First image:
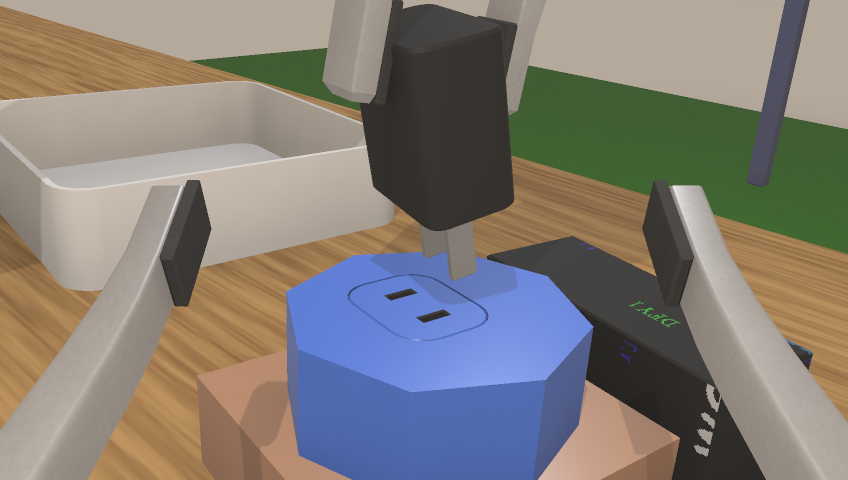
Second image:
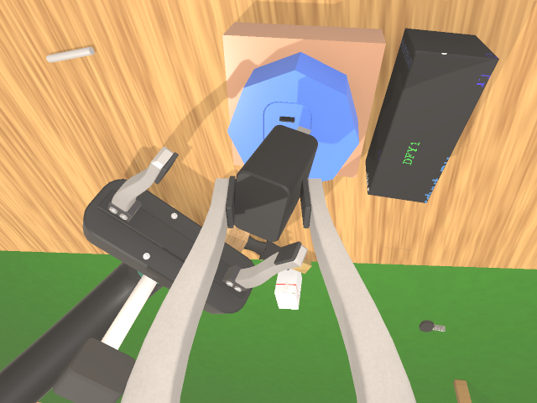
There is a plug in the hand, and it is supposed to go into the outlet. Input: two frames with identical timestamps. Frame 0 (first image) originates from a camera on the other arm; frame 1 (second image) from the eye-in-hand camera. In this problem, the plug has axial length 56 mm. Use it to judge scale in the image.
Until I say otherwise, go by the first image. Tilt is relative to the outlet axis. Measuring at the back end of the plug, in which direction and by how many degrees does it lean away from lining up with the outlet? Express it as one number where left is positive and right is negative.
+10°
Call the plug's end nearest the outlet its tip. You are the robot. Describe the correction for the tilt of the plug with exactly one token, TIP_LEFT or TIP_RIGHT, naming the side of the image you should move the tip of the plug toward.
TIP_LEFT
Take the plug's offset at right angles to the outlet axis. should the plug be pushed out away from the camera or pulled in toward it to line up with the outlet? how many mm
pulled in toward the camera, 5.6 mm
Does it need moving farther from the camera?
No.
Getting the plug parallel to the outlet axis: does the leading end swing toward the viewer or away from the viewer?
Toward
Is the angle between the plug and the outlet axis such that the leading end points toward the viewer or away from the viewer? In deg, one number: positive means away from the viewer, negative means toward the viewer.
7
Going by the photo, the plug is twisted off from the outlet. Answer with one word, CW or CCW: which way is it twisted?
CW
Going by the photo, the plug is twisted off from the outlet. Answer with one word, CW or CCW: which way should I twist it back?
CCW
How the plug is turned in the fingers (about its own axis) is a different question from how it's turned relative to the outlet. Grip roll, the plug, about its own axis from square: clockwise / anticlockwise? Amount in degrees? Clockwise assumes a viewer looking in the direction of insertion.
Clockwise, 9°
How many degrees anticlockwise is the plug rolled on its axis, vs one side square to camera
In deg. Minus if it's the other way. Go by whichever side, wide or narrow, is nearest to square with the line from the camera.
26
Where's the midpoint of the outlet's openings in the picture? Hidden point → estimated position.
(416, 304)
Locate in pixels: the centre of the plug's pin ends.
(449, 264)
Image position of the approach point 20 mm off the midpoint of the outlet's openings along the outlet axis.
(421, 222)
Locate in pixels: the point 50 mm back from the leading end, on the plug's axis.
(423, 51)
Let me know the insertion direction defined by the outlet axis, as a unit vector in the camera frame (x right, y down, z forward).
[-0.05, 0.92, 0.38]
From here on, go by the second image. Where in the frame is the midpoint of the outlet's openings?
(286, 130)
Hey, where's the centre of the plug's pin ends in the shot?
(302, 139)
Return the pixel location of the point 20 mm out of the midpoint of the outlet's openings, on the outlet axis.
(281, 151)
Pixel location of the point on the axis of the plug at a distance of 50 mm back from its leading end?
(263, 201)
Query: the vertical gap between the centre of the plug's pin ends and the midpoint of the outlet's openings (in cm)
0.80 cm
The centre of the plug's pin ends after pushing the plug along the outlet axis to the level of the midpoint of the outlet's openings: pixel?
(303, 131)
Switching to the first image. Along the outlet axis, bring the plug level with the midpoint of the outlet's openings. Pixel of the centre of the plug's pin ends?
(447, 296)
